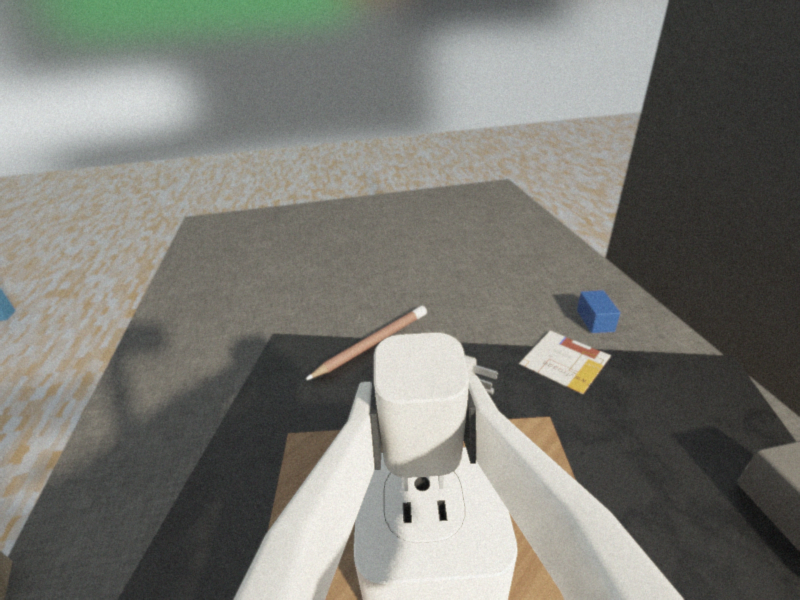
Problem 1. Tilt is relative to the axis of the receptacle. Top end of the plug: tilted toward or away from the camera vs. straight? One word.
toward

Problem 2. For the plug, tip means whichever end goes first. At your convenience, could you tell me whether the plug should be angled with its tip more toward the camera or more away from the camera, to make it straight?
Toward

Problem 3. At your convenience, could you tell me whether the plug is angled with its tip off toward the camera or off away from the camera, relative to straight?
Away

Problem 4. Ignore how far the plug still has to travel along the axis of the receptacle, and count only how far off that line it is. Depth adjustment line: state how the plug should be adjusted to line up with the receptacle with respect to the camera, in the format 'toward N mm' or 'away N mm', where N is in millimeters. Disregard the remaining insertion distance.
toward 8.3 mm
